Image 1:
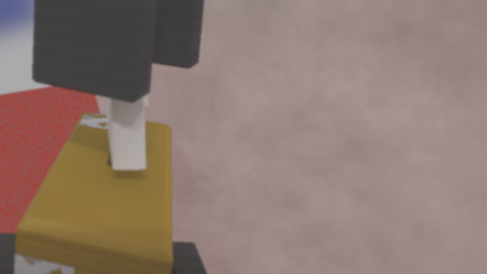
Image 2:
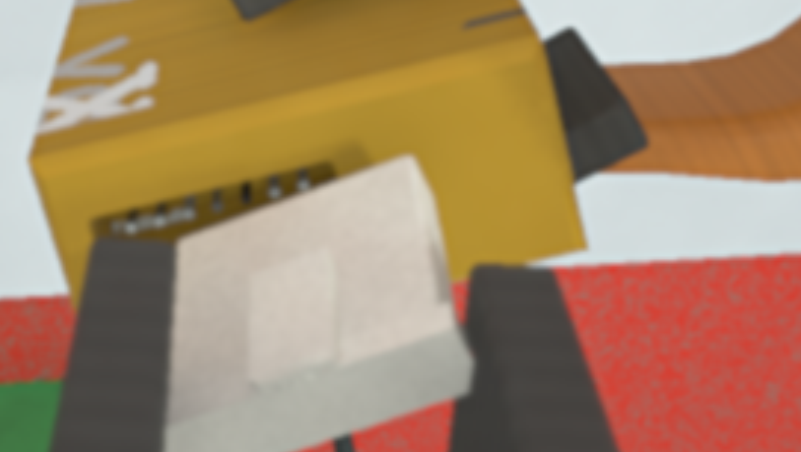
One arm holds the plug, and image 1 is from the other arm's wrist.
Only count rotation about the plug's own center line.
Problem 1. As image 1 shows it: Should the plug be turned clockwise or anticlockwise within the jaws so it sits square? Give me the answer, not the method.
Clockwise
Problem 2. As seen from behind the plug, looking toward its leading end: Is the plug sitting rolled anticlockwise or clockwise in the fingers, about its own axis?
Anticlockwise
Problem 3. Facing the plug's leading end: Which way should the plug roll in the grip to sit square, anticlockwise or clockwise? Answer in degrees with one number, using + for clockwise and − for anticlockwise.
-29
